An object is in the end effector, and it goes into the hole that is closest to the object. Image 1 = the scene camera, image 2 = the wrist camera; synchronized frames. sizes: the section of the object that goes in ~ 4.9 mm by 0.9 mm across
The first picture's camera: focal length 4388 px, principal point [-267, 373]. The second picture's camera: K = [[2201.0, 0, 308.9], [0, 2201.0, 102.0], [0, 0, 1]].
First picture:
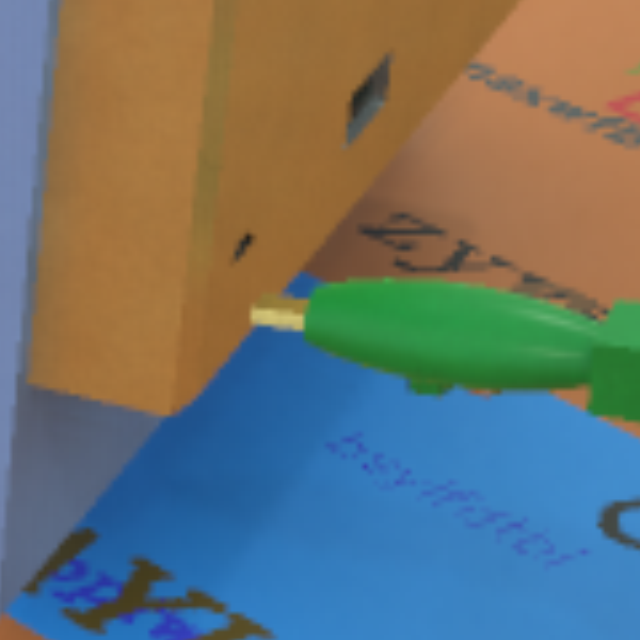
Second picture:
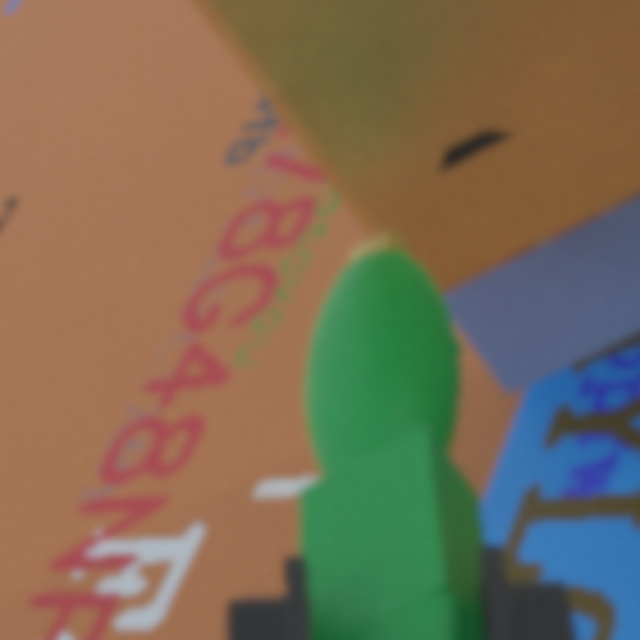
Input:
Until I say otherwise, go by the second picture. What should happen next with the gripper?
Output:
Swing the object's back end 4° further from the camera, pivoting on its tip. Move the object 8 mm to the right and 4 mm nearer to the camera. Then guide it straight in.
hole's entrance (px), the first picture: [242, 246]
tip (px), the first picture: [257, 305]
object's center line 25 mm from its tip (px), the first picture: [568, 351]
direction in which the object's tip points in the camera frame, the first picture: [-0.92, -0.15, 0.36]
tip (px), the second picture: [372, 243]
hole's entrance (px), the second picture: [471, 147]
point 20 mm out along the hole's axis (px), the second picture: [499, 322]
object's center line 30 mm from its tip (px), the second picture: [391, 516]
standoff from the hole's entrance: 4 mm
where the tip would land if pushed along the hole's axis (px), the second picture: [369, 209]
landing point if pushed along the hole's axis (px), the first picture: [207, 294]
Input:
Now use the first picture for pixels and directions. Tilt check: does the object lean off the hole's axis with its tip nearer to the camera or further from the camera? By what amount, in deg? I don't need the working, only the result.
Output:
further, 1°
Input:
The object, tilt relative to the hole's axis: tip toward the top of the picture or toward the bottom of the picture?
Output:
down
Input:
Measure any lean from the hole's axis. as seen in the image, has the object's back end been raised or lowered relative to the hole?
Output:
it's been raised.
